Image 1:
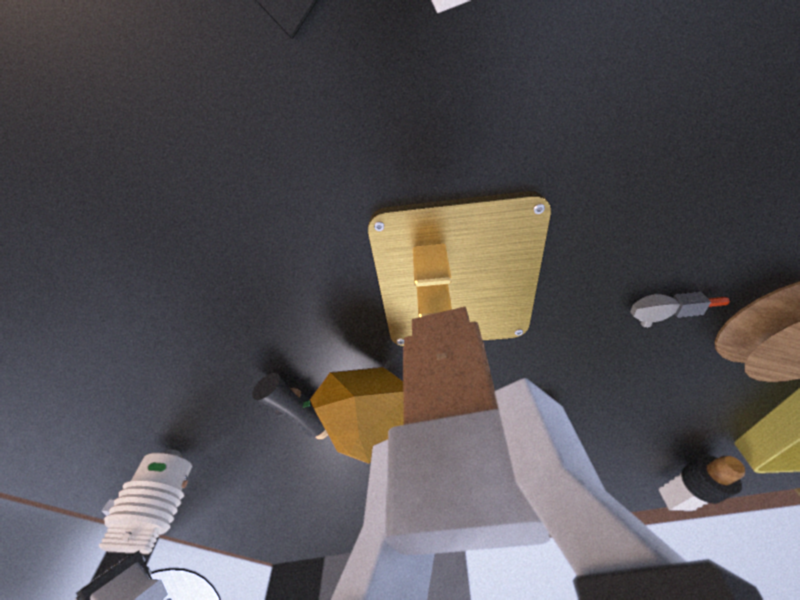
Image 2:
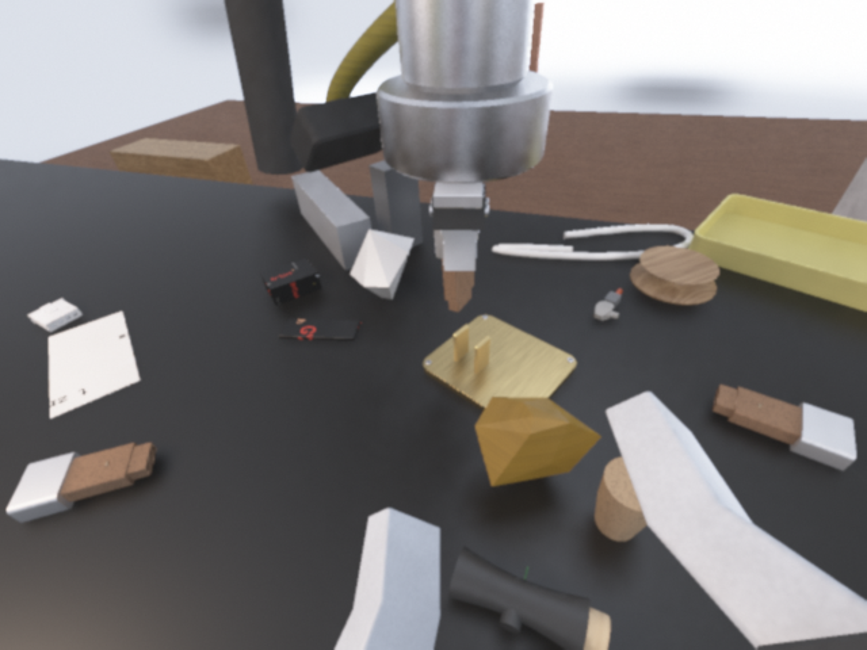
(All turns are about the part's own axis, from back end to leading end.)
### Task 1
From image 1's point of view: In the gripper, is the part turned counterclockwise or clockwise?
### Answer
clockwise
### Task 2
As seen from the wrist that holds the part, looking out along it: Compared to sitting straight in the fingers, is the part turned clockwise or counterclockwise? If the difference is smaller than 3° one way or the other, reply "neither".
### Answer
clockwise
